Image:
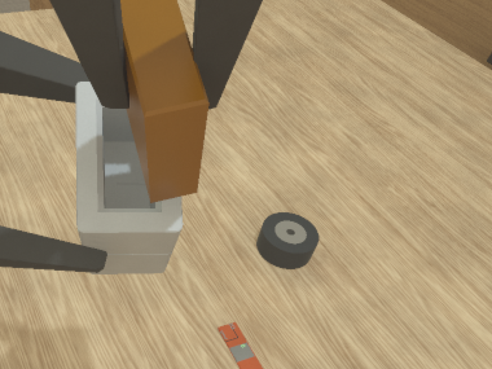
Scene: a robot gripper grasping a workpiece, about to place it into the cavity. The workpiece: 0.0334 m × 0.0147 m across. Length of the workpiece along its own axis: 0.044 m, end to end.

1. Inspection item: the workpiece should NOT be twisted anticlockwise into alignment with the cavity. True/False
True
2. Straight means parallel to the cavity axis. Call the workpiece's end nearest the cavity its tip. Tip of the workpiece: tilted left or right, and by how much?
Right by 6°
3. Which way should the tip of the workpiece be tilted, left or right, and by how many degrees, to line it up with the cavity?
Left, 6 degrees
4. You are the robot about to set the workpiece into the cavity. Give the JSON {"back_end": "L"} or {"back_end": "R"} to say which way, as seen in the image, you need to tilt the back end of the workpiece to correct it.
{"back_end": "R"}
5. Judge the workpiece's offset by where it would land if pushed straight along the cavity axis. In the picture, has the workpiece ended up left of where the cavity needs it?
No
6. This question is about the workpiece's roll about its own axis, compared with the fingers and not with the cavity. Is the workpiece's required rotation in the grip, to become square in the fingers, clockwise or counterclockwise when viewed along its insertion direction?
Clockwise
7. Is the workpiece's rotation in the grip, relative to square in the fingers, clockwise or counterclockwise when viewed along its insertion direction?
Counterclockwise
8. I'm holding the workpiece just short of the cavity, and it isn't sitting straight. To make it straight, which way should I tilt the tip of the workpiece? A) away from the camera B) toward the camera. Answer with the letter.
A
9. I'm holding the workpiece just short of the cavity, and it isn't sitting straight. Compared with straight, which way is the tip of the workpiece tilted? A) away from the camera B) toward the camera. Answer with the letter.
B
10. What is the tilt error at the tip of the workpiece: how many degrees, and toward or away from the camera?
3° toward the camera
